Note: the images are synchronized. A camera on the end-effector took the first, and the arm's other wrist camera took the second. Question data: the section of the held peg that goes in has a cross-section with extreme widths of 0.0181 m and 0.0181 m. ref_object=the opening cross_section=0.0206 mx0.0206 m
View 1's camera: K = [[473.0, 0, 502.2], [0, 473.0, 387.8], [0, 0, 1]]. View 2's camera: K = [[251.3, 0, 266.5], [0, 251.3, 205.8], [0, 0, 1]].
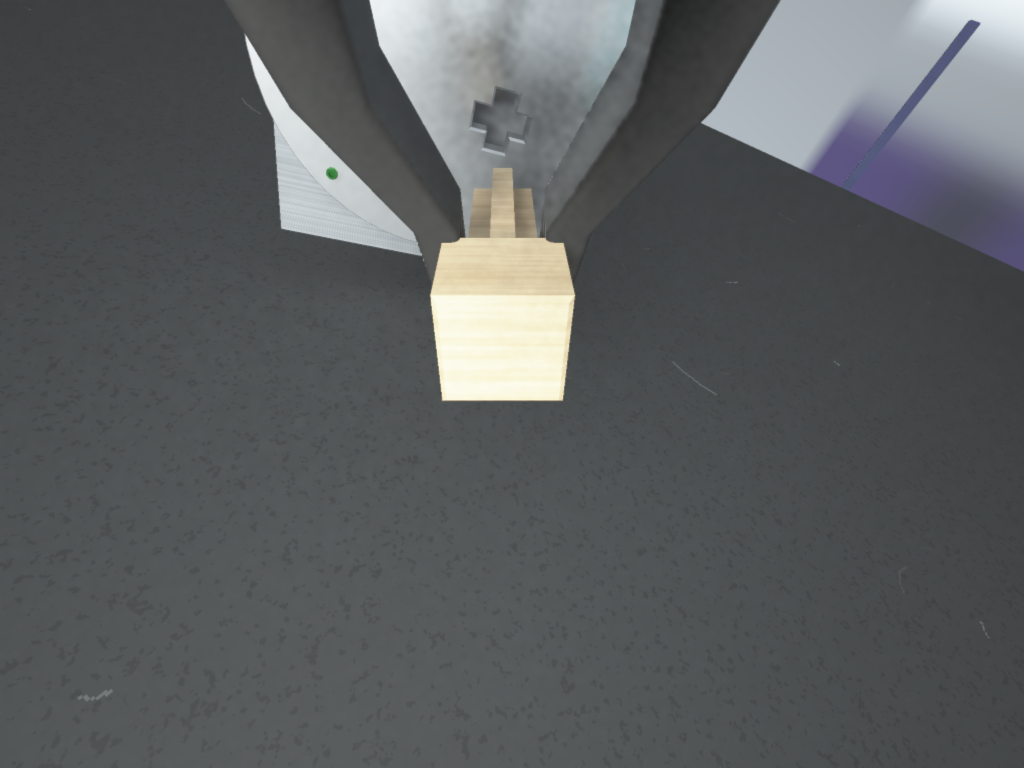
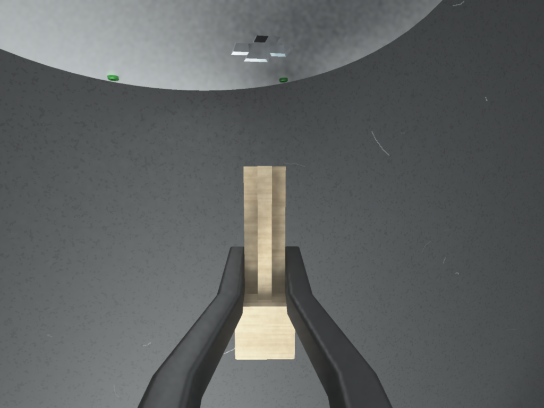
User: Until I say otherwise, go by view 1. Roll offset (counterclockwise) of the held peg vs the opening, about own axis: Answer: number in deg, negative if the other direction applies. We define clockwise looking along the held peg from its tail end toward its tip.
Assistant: +15

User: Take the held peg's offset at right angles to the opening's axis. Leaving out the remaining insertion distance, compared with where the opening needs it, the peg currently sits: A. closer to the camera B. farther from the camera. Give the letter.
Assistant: B

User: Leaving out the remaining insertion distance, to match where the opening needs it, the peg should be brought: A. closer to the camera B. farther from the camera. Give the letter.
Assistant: A

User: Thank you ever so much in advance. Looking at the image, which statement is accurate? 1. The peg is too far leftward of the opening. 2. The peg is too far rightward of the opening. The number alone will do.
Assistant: 1

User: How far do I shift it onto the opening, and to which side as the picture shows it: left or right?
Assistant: 4 mm to the right

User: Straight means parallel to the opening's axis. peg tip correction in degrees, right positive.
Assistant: -3

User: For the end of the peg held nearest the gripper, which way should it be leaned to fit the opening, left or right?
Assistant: right

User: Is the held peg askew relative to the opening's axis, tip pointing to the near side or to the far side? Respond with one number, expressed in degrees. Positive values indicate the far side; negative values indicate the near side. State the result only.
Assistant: +5

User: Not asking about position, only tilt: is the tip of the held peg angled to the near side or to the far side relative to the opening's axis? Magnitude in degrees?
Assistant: 5° to the far side
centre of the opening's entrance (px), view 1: x=500, y=122
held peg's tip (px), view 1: x=502, y=197
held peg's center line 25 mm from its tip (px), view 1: x=502, y=230
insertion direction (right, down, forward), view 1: [-0.07, -0.72, 0.69]
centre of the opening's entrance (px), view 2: x=262, y=50
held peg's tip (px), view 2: x=264, y=166
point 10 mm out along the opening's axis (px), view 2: x=264, y=79
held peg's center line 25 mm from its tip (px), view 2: x=264, y=222
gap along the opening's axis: 43 mm
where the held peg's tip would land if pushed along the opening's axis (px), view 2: x=257, y=59
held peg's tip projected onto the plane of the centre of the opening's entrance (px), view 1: x=495, y=147
